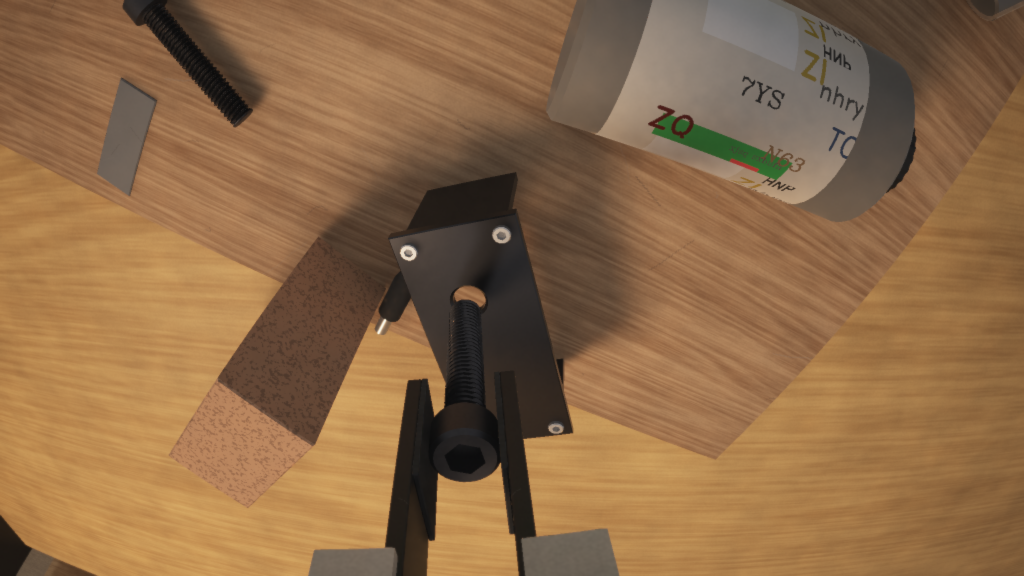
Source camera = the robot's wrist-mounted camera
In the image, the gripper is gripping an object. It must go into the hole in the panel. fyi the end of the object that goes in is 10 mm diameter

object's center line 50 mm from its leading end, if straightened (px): (435, 430)
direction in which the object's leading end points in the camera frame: [-0.07, -0.42, 0.90]
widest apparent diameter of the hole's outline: 33 px
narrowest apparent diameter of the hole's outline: 27 px
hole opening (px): (468, 301)
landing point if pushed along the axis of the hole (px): (468, 299)
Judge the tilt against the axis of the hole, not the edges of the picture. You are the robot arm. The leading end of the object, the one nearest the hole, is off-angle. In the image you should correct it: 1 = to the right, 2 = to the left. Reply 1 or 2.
1
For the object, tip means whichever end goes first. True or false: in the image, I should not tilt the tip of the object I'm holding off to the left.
True
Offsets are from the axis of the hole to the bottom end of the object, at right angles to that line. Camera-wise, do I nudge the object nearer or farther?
farther
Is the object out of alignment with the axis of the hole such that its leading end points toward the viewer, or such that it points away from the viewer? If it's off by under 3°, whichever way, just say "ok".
away
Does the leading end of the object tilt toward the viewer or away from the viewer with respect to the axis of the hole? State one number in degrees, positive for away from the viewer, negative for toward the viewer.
10
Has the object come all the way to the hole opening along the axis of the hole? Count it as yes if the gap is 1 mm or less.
no
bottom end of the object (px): (465, 312)
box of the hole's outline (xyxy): [452, 287, 485, 315]
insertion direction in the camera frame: [0.08, -0.54, 0.84]
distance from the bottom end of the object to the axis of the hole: 0.7 mm
